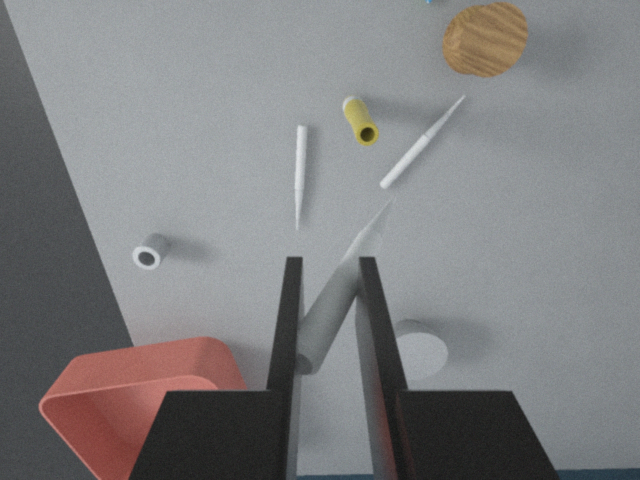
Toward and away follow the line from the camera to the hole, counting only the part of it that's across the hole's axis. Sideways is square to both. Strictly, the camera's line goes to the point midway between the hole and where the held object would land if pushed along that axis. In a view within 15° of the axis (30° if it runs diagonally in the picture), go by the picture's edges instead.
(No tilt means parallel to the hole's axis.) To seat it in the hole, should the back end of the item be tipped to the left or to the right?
right
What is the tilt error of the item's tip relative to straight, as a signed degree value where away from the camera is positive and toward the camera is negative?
+12°
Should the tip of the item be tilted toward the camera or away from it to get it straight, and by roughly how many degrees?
Toward the camera, 12°
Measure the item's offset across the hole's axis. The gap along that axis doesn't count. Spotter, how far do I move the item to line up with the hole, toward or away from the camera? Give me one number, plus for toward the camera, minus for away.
+9 mm
